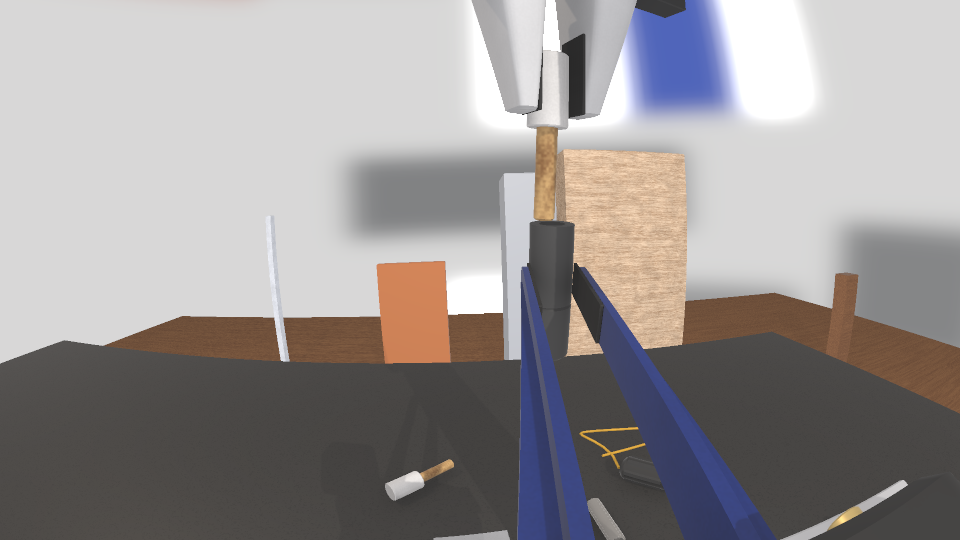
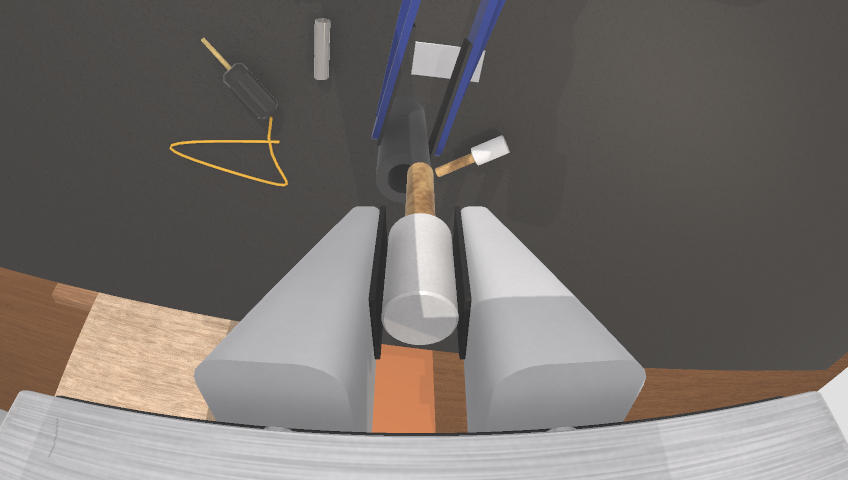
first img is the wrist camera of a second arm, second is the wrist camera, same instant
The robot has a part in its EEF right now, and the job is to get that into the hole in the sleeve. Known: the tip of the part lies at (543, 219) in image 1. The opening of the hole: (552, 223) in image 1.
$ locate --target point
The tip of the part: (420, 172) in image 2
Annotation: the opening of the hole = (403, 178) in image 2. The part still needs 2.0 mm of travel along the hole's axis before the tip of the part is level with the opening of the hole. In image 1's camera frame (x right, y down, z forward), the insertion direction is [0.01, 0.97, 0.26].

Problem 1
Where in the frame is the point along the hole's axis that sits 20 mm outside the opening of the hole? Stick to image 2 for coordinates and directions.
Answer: (404, 214)
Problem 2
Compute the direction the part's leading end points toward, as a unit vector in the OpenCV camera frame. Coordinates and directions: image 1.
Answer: [-0.02, 0.97, 0.25]
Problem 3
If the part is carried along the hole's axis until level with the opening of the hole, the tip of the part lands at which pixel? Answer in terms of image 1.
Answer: (543, 225)
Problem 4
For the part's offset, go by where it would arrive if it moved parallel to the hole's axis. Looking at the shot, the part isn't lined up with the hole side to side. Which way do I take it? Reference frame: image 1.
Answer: Right
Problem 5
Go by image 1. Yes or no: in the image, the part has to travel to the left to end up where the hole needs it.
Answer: No
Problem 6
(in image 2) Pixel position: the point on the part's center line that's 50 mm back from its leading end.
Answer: (420, 282)
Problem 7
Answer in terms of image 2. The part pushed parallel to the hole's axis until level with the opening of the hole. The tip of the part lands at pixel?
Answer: (420, 169)
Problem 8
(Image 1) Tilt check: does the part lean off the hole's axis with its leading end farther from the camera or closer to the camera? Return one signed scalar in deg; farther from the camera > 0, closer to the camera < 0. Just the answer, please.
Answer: -1
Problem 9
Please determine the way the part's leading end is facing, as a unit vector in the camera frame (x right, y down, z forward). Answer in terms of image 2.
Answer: [-0.01, -0.59, 0.81]
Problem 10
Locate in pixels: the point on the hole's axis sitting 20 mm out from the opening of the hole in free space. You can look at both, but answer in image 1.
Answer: (552, 171)
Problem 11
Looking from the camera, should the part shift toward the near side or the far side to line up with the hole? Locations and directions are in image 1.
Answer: Far side
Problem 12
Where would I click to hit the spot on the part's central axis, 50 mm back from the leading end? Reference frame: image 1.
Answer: (547, 85)
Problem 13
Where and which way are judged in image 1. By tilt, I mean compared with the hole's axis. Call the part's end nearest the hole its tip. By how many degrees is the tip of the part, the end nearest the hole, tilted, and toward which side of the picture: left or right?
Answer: 2° to the left
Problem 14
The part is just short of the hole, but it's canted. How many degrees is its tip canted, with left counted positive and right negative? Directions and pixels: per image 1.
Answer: +2°
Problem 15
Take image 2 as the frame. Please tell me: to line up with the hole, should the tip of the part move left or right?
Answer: left
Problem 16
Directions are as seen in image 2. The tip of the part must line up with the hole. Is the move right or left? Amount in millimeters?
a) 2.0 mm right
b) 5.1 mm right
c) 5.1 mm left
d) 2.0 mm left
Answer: c
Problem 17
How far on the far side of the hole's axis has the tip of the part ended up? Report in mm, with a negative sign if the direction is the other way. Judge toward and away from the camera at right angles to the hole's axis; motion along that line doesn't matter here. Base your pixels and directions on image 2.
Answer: -3.1
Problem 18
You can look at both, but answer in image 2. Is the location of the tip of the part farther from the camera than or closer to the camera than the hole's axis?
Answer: closer
